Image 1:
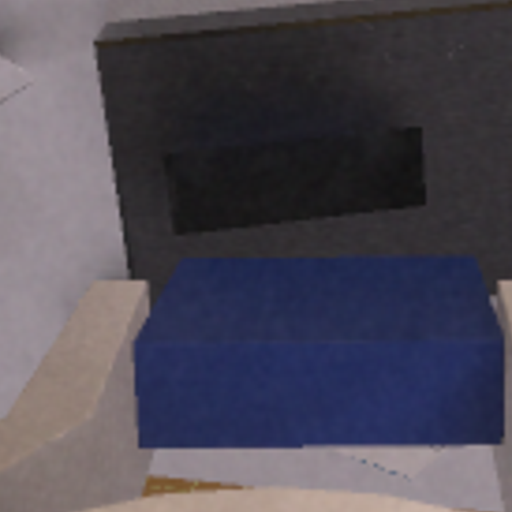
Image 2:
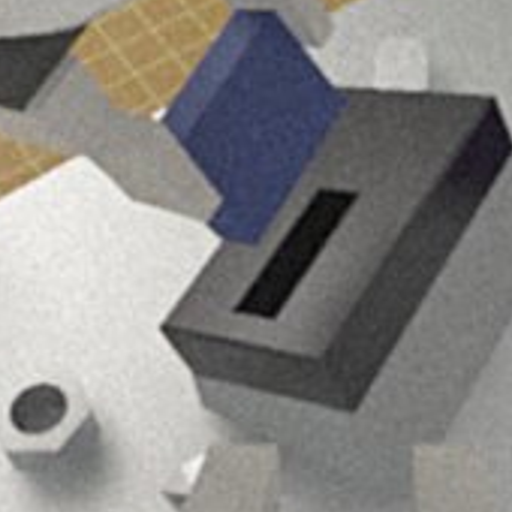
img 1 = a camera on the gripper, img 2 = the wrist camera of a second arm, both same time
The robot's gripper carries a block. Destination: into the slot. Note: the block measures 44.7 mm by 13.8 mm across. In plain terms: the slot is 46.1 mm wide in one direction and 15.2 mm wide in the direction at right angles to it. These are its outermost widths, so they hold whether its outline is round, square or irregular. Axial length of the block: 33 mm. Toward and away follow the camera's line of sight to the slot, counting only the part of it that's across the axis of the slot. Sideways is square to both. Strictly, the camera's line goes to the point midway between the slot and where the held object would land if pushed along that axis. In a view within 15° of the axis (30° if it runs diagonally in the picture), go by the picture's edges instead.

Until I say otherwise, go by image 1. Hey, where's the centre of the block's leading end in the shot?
(328, 299)
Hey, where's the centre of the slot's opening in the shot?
(297, 180)
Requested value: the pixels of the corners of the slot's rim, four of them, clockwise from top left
(162, 154), (421, 126), (426, 205), (173, 235)
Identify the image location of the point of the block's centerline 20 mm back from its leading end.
(323, 351)
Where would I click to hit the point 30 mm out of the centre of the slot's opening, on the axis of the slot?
(312, 242)
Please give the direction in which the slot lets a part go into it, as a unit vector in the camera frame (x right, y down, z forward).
[-0.14, -0.26, 0.96]
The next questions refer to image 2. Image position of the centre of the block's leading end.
(284, 171)
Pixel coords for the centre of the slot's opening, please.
(297, 250)
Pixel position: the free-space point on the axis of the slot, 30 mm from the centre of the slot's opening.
(249, 169)
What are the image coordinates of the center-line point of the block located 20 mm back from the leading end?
(238, 118)
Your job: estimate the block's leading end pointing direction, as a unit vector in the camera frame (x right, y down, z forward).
[0.49, 0.58, 0.65]
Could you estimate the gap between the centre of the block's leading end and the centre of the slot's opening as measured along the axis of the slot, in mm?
29
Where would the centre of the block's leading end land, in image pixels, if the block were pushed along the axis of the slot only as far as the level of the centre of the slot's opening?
(330, 250)
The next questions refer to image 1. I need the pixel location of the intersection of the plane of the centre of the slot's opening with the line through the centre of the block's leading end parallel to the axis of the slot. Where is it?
(312, 231)
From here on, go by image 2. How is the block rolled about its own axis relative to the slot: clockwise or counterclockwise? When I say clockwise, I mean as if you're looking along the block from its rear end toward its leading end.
clockwise
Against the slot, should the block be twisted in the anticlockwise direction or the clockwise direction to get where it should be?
anticlockwise
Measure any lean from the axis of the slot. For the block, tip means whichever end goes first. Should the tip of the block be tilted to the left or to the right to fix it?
The tip should be tilted to the left.
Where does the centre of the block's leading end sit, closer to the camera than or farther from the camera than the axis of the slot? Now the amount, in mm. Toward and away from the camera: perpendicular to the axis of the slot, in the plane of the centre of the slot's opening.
7 mm closer
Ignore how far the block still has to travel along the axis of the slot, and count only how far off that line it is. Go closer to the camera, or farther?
Farther.
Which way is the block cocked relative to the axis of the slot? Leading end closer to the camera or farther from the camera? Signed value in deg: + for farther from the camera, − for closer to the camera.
0
